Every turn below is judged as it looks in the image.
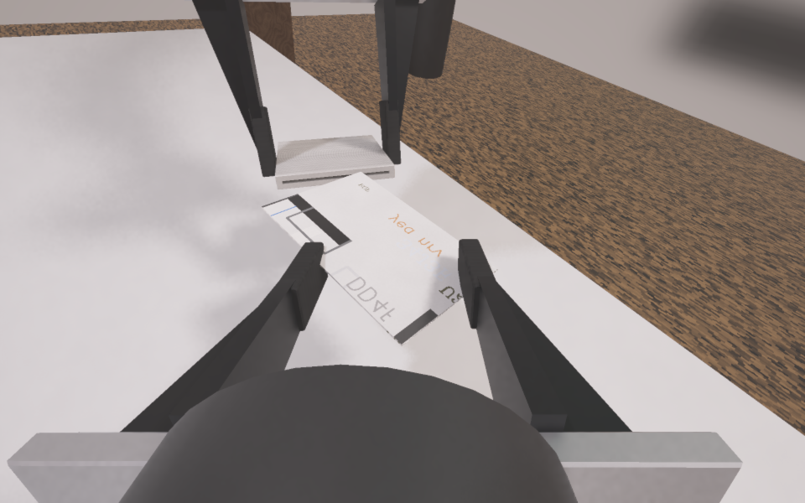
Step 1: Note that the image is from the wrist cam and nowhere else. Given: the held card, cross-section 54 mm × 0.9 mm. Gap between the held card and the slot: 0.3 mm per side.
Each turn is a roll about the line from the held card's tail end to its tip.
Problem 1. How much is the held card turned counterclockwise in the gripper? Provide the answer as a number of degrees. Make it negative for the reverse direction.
-14
